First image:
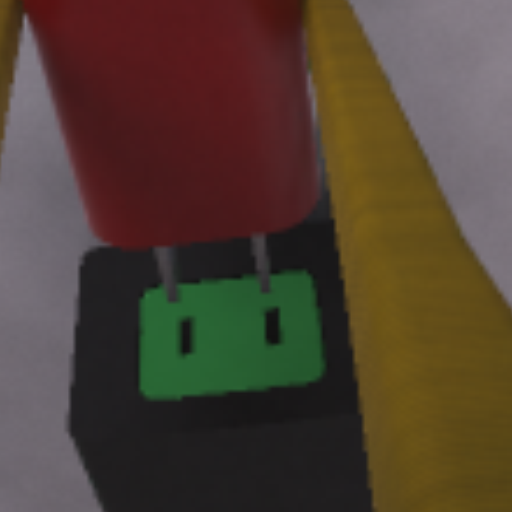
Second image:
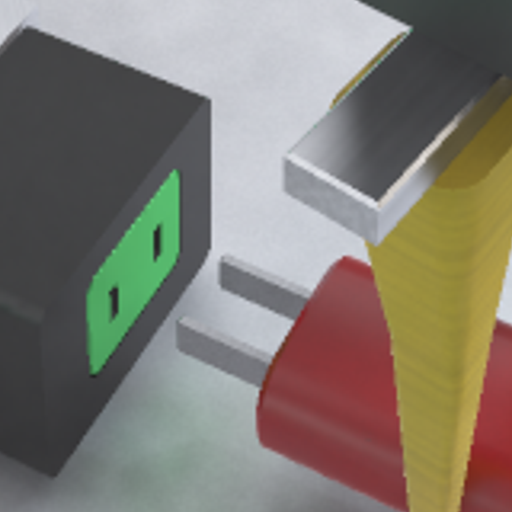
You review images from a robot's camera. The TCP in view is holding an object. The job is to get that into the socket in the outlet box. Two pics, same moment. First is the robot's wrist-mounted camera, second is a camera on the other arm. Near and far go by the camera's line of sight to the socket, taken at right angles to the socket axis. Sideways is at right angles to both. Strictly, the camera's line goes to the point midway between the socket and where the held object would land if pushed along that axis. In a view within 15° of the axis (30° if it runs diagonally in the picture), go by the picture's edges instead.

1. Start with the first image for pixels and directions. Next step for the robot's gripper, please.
It's lined up and straight, so guide it straight in.
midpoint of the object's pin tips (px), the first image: (219, 282)
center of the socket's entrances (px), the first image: (229, 331)
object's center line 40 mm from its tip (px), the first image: (174, 54)
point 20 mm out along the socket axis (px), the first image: (211, 240)
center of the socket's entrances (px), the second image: (136, 271)
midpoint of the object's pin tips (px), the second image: (200, 300)
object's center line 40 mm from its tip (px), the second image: (446, 411)
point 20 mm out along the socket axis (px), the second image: (252, 323)
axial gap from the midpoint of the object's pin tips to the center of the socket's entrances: 11 mm
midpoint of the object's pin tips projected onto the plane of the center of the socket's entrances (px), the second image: (136, 271)
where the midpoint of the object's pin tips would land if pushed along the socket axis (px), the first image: (228, 331)
